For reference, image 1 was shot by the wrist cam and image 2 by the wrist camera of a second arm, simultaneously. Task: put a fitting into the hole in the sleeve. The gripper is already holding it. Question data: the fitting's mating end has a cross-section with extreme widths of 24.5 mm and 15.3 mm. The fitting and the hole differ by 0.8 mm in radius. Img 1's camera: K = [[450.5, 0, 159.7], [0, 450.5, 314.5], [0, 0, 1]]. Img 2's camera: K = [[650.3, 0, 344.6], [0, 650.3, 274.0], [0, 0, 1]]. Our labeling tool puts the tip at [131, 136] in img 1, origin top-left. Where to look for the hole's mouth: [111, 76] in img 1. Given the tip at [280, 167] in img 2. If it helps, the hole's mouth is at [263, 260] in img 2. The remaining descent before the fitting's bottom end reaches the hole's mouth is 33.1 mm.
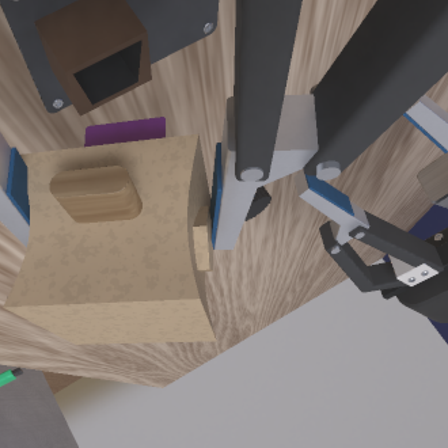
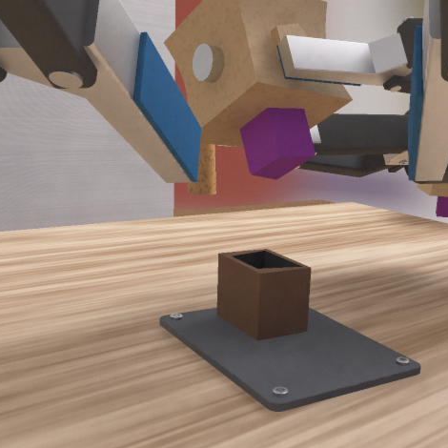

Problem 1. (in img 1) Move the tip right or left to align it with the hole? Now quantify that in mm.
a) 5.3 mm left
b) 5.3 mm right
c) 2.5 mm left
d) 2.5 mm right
b

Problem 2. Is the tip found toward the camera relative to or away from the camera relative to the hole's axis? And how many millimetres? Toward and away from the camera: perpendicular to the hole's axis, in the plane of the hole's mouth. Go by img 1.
toward, 12.3 mm

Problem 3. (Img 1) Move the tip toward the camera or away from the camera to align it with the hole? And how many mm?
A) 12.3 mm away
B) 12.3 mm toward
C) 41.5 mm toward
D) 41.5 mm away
A

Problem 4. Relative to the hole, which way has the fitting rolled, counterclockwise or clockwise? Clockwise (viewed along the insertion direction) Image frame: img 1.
counterclockwise

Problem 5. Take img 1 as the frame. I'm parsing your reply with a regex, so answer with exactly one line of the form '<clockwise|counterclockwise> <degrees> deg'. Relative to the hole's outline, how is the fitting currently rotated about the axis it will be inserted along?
counterclockwise 8 deg
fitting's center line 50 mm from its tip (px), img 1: [125, 289]
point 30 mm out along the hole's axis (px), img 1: [152, 138]
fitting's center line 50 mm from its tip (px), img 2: [251, 47]
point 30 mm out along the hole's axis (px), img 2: [267, 179]
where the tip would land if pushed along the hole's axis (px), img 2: [276, 252]
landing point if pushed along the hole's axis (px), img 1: [84, 62]
